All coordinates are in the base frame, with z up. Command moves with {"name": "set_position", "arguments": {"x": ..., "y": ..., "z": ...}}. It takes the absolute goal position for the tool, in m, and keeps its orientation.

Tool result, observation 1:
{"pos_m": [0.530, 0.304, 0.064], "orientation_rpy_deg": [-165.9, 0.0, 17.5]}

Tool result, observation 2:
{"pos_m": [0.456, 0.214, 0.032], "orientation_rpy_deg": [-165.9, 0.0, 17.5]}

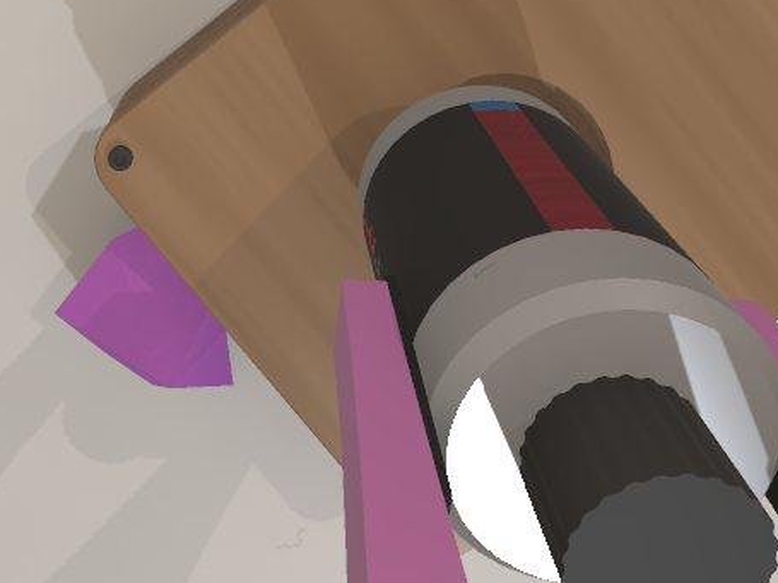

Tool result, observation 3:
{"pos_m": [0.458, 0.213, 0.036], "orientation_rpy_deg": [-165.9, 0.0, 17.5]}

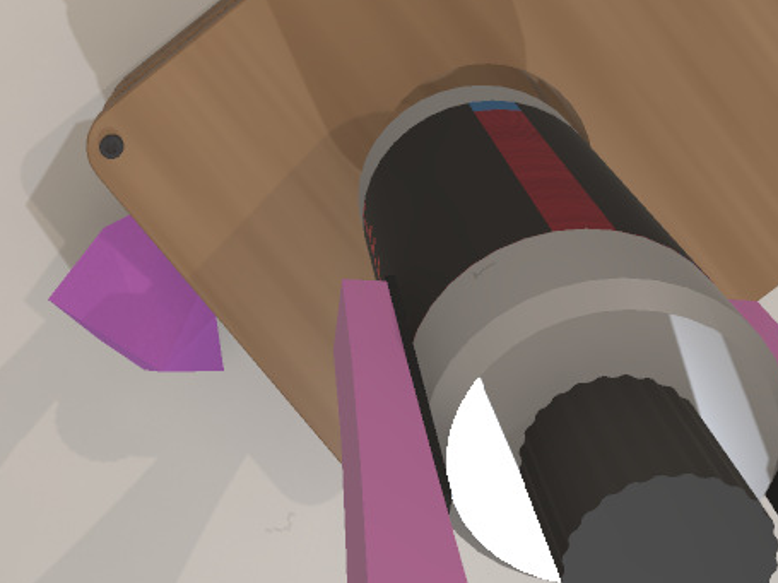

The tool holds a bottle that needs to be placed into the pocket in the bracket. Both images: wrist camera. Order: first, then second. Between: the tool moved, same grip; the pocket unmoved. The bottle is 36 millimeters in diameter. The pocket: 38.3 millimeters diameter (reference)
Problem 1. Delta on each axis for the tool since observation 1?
[-0.072, -0.091, -0.028]

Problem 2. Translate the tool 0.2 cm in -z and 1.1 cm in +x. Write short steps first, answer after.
Now at [0.458, 0.213, 0.036]
Move by [0.011, 0.000, -0.002]
x: 0.458 + 0.011 = 0.469
y: 0.213 + 0.000 = 0.213
z: 0.036 - 0.002 = 0.034
Answer: {"name": "set_position", "arguments": {"x": 0.469, "y": 0.213, "z": 0.034}}
